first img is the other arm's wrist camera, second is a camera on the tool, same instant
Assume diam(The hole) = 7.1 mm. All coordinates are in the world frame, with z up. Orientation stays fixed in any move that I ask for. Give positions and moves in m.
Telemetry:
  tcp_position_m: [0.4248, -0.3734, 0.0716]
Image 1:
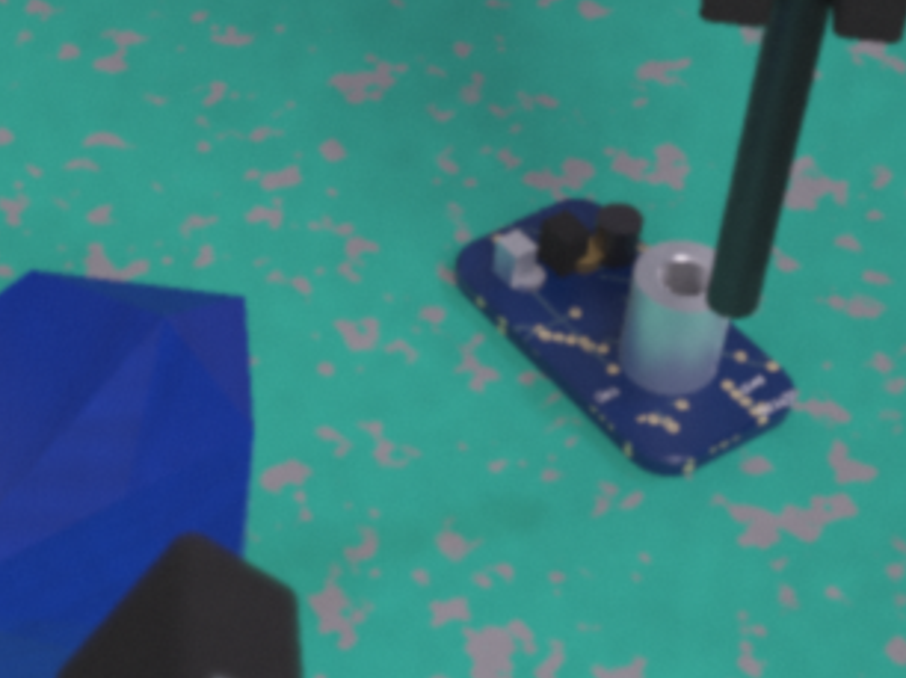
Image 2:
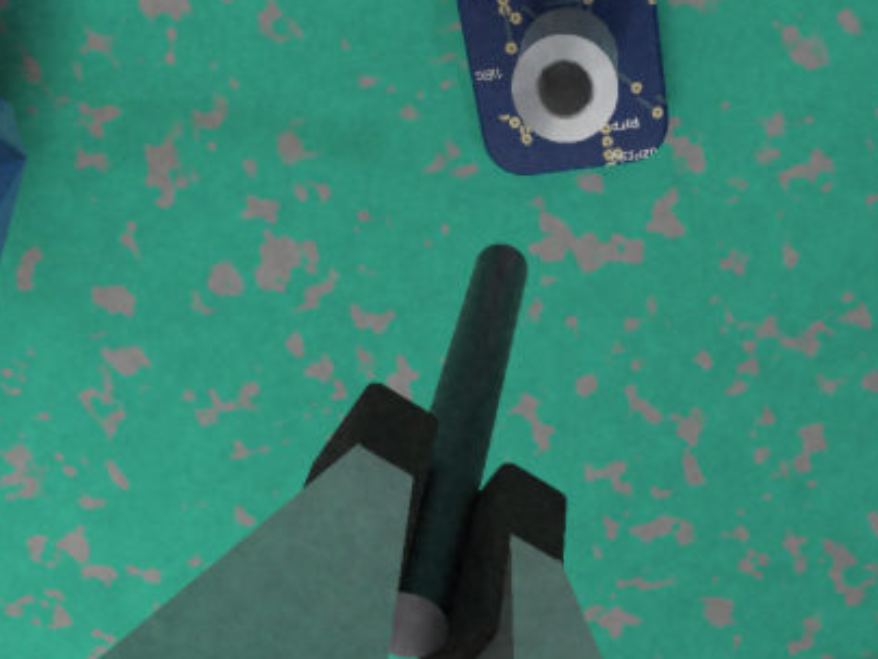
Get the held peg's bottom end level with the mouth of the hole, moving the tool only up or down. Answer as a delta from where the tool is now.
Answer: [0.0000, 0.0000, -0.0157]
